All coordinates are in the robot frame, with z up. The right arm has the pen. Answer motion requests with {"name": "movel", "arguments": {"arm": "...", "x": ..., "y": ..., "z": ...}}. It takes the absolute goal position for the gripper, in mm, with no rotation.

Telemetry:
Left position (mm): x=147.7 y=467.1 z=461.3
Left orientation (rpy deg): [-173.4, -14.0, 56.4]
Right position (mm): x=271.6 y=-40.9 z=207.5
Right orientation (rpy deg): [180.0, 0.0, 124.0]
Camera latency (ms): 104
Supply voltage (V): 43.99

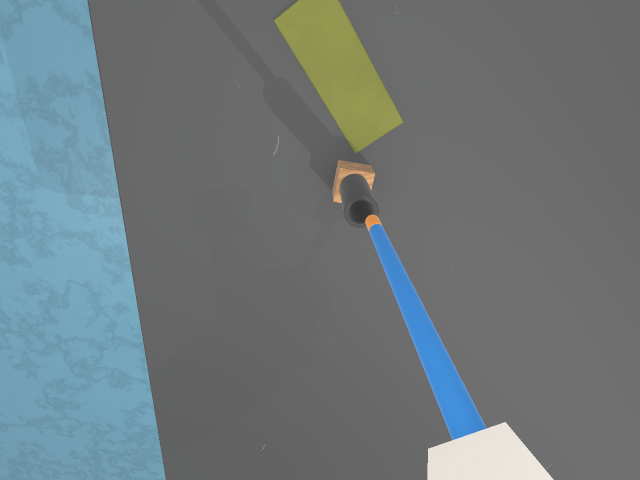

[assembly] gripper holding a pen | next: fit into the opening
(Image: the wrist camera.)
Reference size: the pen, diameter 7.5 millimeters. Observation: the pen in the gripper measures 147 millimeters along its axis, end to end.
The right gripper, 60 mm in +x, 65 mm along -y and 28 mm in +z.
{"name": "movel", "arguments": {"arm": "right", "x": 331.6, "y": -105.9, "z": 235.5}}
